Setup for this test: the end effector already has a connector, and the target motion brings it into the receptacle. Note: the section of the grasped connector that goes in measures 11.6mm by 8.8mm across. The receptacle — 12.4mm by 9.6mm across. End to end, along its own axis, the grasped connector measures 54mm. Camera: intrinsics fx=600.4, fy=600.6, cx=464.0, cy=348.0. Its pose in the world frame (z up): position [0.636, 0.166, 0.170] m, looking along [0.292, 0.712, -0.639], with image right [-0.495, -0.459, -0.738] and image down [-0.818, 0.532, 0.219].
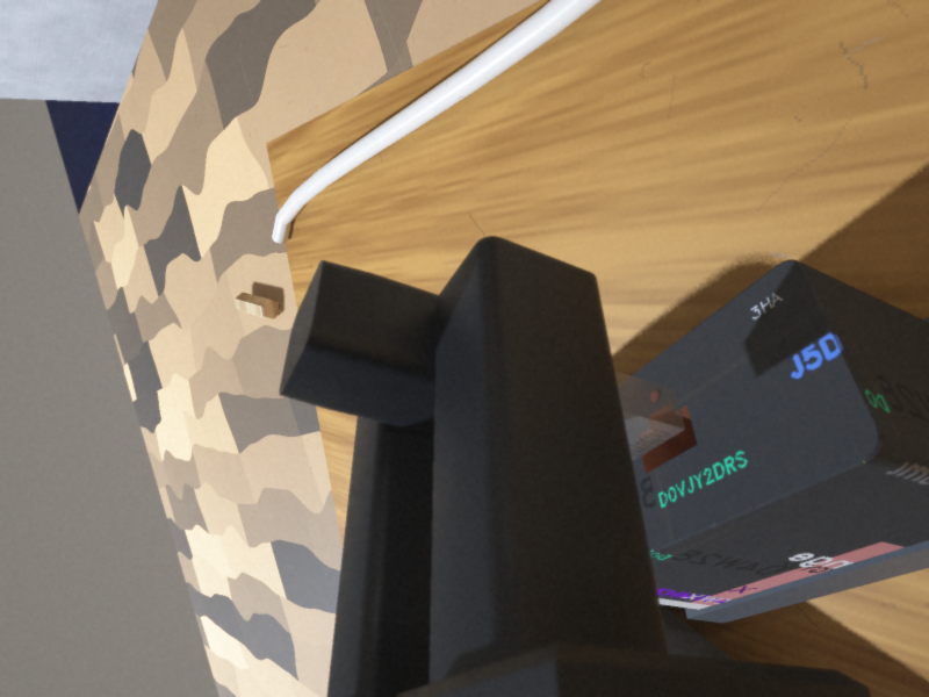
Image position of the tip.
(653, 427)
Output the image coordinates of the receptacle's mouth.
(665, 440)
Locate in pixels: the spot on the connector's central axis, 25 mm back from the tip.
(510, 387)
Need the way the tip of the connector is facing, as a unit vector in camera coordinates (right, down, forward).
[0.89, 0.26, 0.38]
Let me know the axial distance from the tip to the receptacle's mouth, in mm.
11 mm
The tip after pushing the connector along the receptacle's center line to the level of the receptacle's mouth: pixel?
(708, 442)
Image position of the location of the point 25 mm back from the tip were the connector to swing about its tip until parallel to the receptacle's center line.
(510, 387)
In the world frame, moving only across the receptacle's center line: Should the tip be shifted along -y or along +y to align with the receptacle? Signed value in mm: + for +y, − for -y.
+8
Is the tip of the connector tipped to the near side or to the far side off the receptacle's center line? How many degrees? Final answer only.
0°
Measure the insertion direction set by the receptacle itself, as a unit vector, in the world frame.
[-0.55, 0.00, -0.84]
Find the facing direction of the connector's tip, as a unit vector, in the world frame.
[-0.55, 0.00, -0.84]
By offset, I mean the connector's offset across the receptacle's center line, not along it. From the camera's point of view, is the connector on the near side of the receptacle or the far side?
The near side.
